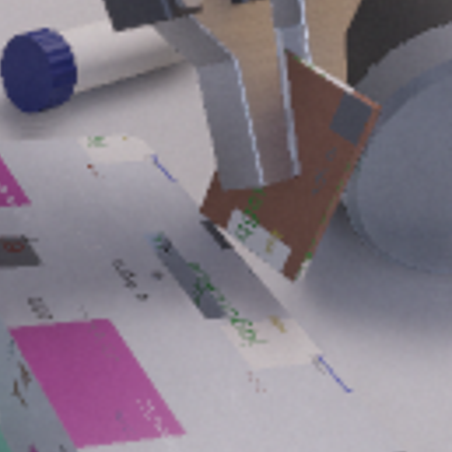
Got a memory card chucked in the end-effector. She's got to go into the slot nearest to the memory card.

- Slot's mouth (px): [183, 274]
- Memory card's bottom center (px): [248, 246]
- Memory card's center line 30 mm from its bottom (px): [317, 84]
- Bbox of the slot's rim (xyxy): [141, 232, 229, 319]

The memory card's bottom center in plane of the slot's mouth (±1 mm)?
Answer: Yes
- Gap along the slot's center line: 1 mm
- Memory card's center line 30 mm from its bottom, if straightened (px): [298, 84]
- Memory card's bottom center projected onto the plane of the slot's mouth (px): [247, 249]

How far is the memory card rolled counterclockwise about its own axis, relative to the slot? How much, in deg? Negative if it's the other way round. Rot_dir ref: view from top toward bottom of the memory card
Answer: 17

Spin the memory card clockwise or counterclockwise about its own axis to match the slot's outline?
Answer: Clockwise

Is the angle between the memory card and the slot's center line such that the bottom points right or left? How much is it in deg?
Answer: Left, 6°

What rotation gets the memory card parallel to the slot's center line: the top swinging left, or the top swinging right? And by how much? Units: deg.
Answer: Left, 6°

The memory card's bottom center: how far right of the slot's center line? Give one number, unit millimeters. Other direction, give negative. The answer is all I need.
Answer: 9

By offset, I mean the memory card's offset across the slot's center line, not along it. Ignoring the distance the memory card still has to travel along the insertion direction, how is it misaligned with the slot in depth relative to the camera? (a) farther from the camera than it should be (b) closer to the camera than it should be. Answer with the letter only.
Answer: a

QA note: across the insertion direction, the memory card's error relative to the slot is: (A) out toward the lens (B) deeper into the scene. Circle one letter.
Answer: B
